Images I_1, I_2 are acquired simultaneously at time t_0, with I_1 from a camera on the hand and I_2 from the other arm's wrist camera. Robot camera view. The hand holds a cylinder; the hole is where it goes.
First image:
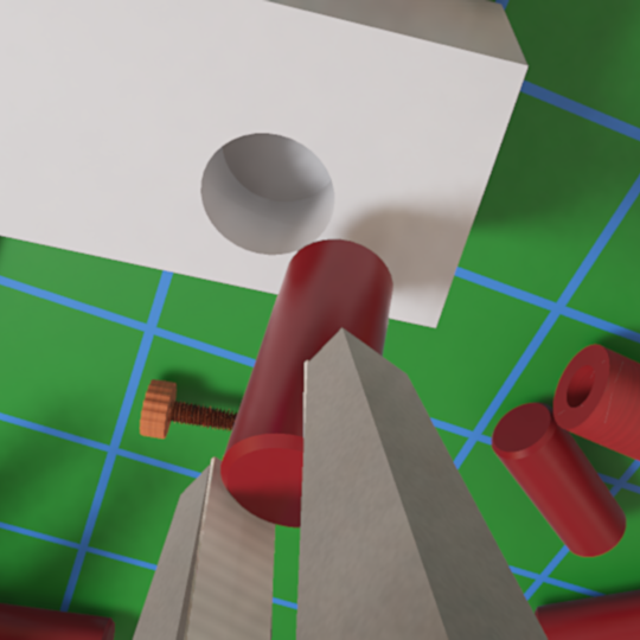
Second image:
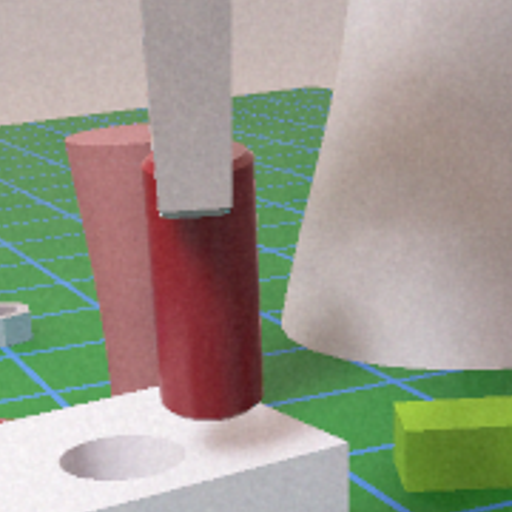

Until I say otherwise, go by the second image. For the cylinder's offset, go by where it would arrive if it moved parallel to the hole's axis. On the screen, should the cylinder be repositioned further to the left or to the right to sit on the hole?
It should be repositioned further to the left.
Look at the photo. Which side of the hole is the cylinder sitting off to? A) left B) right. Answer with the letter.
B
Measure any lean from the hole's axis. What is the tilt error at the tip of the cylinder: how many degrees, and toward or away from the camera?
7.5° away from the camera
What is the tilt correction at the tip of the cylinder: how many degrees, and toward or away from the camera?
7.5° toward the camera
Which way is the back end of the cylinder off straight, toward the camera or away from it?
Toward the camera, by 7.5°.
